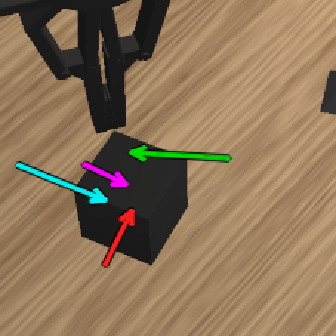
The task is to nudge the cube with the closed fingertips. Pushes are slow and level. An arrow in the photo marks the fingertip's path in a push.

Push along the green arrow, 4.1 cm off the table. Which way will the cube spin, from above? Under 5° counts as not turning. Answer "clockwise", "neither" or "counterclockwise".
counterclockwise
